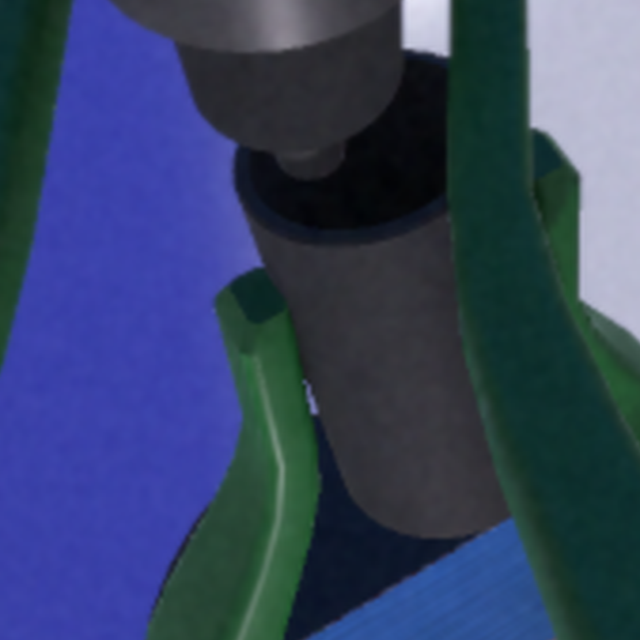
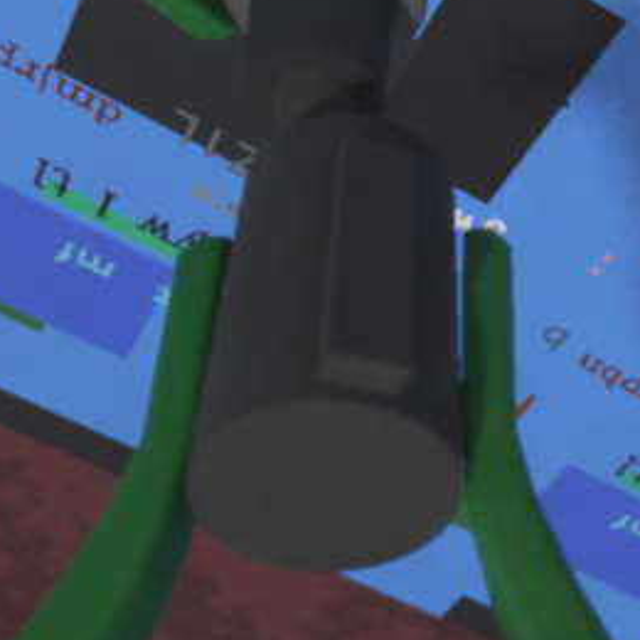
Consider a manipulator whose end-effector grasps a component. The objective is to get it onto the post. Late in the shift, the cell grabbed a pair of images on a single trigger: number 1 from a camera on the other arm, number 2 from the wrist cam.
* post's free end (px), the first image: (311, 151)
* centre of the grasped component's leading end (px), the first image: (366, 139)
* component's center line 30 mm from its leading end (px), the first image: (450, 417)
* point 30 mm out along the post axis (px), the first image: (350, 384)
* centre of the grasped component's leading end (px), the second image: (351, 197)
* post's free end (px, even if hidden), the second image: (304, 169)
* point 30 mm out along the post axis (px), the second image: (266, 483)
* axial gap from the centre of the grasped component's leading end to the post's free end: 2.7 mm
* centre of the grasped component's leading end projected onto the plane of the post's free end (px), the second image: (353, 174)
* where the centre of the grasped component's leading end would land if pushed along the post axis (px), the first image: (362, 114)

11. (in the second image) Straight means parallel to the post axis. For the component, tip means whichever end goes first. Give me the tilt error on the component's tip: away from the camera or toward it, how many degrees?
Away from the camera, 13°

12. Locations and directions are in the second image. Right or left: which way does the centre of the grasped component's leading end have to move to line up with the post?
left

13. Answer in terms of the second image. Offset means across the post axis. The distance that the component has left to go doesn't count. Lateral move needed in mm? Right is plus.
-4.2 mm
